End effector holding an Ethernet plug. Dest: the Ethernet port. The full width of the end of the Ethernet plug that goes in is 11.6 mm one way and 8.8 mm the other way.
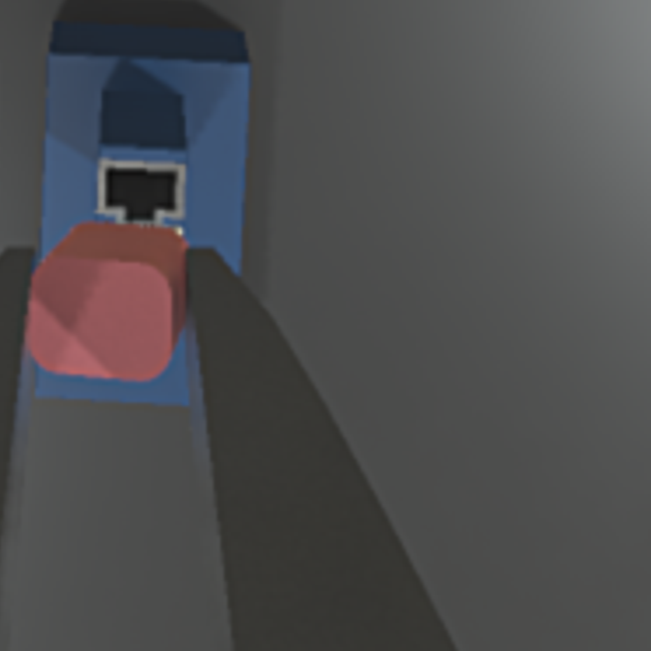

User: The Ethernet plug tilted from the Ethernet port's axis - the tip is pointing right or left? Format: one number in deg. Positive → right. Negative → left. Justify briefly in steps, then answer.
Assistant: Tip at [142, 248]
30 mm back along its center line: [107, 304]
If it were straight, that would be at [144, 409]
The difference has a component of 36.3 px left
At about 8.03 px/mm, that's 36.3 / 8.03 = 4.5 mm
Its rear end leans asin(4.5 / 30) = 9° that way, so its tip points right
So: +9

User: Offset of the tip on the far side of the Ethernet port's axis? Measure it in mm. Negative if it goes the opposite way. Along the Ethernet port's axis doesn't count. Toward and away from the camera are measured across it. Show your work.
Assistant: Tip at [142, 248], Ethernet port at [141, 188]
Gap along the axis ≈ 20.2 mm
Pushed straight in, it lands at [142, 168]
Its miss has a component of 20.1 px to the near side
Scale that way ≈ 5.76 px/mm
Offset = 20.1 / 5.76 = 3.5 mm
So: -3.5

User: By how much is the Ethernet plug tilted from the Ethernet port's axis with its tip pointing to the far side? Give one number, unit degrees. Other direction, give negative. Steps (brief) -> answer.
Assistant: Tip at [142, 248]
30 mm back along its center line: [107, 304]
If it were straight, that would be at [144, 409]
The difference has a component of 88.4 px to the near side
At about 7.69 px/mm, that's 88.4 / 7.69 = 11.5 mm
Its rear end leans asin(11.5 / 30) = 23° that way, so its tip points to the far side
So: +23

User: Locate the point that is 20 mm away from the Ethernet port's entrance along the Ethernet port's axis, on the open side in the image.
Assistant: [141, 269]

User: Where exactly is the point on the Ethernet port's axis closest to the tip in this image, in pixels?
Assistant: [141, 270]
